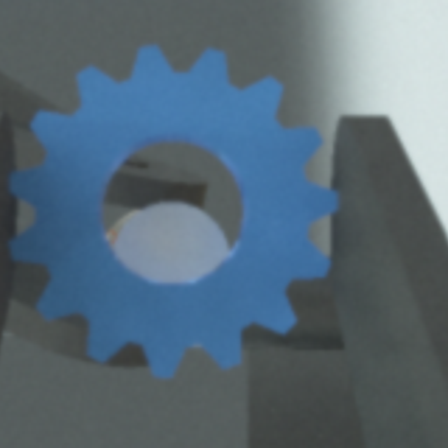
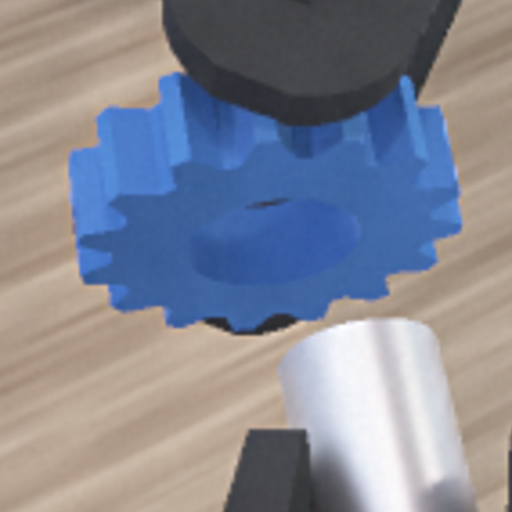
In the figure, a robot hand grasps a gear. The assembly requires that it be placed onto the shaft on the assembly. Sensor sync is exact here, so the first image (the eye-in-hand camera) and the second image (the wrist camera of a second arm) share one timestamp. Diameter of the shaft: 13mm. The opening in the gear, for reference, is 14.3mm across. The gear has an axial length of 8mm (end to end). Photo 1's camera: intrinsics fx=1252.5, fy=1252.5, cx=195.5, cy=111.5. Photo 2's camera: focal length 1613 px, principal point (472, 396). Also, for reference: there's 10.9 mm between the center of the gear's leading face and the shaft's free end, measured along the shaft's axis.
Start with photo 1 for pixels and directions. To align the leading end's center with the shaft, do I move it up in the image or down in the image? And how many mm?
5 mm down

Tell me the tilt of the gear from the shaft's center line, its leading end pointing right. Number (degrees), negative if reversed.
2

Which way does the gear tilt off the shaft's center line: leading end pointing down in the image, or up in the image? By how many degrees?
1° up
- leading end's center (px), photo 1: (172, 211)
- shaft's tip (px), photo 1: (171, 261)
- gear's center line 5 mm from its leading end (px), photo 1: (172, 209)
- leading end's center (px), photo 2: (274, 244)
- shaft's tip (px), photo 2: (358, 357)
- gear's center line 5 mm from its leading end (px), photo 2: (265, 191)
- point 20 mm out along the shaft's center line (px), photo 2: (311, 148)
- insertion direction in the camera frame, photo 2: [0.22, 0.90, -0.38]
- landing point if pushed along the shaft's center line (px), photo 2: (298, 362)
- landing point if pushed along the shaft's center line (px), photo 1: (169, 216)
